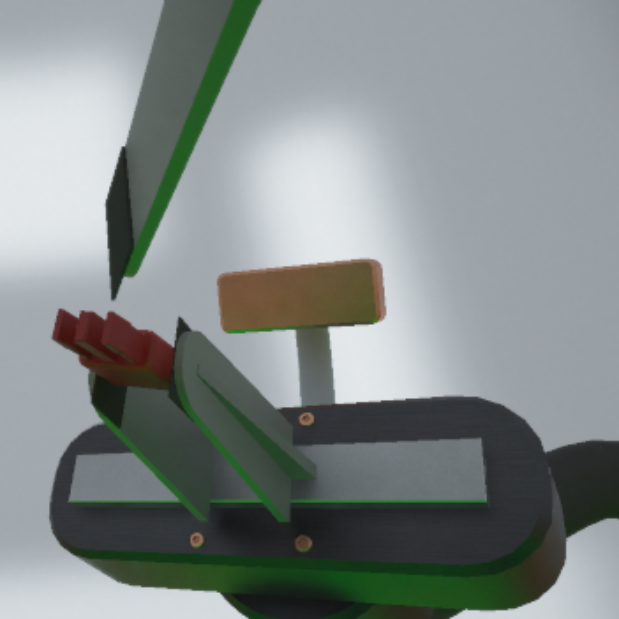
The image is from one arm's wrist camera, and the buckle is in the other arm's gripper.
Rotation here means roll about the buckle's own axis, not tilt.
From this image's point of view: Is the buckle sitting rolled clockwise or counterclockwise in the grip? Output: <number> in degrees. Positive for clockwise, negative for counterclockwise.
10
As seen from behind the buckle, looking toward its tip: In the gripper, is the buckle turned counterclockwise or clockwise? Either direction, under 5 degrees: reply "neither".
Counterclockwise
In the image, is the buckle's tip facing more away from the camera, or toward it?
Toward
